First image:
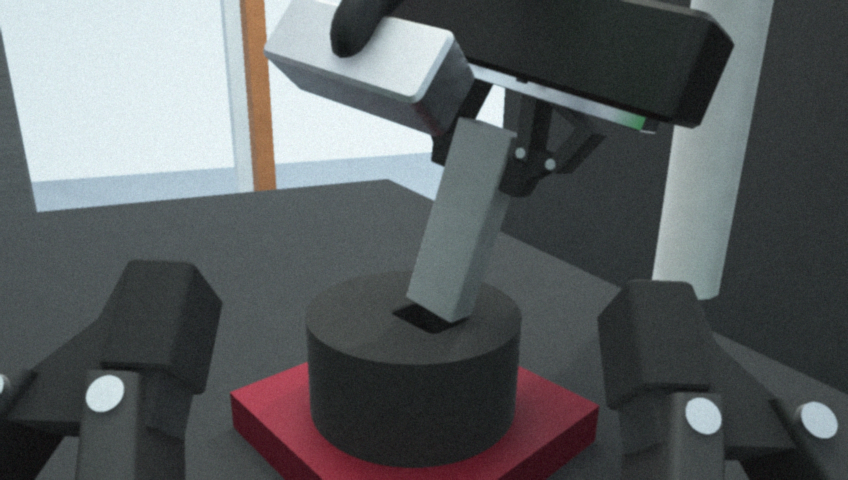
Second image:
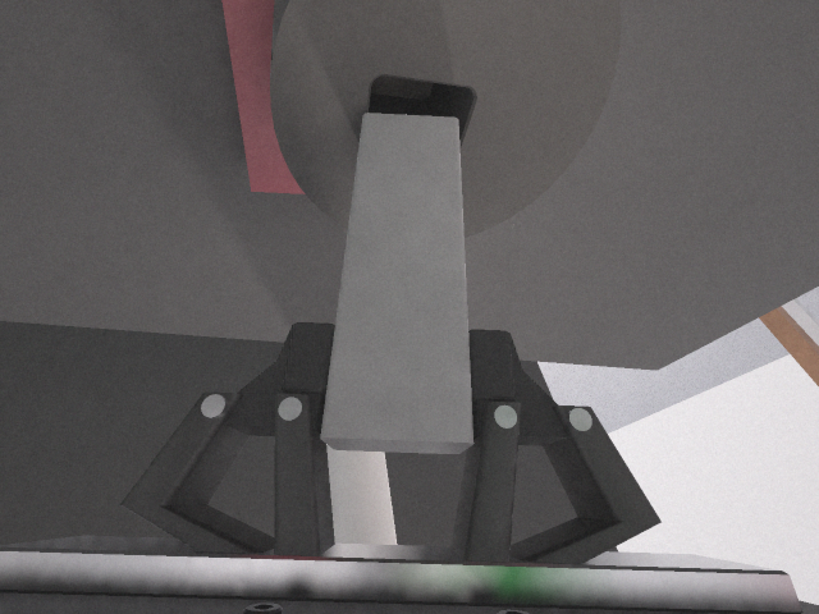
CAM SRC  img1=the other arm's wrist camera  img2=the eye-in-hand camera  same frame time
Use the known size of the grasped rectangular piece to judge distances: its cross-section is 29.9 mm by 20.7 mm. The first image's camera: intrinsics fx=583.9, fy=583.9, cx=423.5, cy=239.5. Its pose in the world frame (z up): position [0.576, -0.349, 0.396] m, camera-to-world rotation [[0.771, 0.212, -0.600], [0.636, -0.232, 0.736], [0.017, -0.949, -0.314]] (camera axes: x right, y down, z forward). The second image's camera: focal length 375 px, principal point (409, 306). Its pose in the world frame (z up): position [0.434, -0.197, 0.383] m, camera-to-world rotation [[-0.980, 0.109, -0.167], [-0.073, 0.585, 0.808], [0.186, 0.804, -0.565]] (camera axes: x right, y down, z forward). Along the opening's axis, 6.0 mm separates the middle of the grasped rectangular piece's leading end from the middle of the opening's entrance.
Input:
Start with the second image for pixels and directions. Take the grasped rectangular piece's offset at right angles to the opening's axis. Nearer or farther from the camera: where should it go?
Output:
nearer
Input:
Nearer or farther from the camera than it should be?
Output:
farther
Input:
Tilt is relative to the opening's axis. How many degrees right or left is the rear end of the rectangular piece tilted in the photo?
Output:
14.3° left.
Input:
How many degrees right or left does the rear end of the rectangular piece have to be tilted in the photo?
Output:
14.3° right.
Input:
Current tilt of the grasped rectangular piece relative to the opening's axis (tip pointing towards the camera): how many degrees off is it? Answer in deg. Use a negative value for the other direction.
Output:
+3.5
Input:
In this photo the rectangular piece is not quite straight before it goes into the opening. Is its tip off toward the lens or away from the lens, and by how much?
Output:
Toward the lens, 3.5°
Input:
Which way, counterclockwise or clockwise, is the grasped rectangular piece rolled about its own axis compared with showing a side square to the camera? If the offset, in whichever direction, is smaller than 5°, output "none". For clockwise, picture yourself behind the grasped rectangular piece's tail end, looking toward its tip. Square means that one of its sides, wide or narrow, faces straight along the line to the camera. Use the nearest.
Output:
none
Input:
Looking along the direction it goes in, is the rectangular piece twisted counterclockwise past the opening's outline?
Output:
Yes.
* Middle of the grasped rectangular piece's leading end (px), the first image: (438, 304)
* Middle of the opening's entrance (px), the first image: (428, 315)
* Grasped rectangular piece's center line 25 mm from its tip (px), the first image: (452, 261)
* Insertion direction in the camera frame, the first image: [-0.02, 0.95, 0.31]
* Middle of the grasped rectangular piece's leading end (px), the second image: (409, 143)
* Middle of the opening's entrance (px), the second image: (418, 122)
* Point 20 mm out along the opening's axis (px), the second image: (431, 157)
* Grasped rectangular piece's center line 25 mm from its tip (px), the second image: (407, 200)
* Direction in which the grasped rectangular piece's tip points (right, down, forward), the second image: [0.03, -0.89, 0.46]
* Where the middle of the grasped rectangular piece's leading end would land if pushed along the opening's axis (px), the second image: (406, 133)
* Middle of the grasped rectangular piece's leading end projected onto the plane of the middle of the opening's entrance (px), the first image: (438, 315)
